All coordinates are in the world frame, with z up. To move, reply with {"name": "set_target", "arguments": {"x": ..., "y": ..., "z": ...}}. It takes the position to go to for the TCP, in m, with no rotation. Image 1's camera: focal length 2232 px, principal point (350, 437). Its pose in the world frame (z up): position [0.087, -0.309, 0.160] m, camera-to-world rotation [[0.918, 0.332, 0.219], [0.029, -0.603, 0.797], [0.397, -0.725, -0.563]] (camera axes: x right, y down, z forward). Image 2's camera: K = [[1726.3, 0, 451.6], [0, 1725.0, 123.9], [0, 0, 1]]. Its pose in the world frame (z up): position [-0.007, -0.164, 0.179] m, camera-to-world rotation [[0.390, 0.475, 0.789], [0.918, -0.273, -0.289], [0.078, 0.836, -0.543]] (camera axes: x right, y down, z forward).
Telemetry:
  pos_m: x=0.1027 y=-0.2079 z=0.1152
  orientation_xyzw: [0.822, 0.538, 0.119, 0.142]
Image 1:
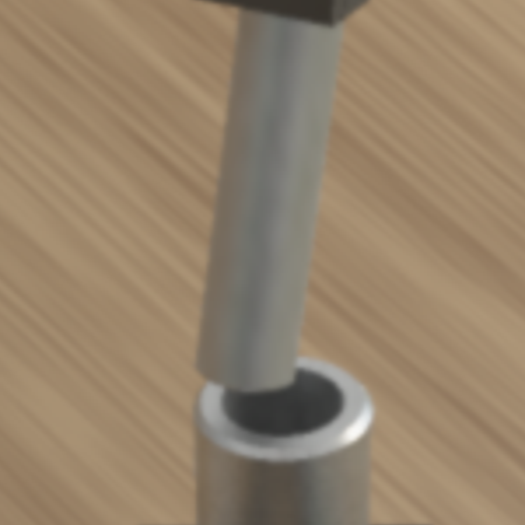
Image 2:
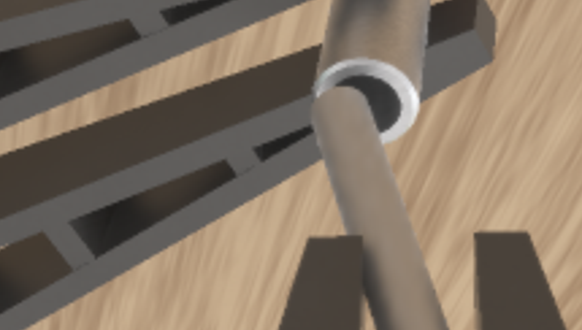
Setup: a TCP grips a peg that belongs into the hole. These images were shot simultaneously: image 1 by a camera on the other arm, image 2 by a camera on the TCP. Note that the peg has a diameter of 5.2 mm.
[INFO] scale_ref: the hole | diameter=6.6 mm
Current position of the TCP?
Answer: x=0.1027 y=-0.2079 z=0.1152
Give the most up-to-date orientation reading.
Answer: [0.822, 0.538, 0.119, 0.142]
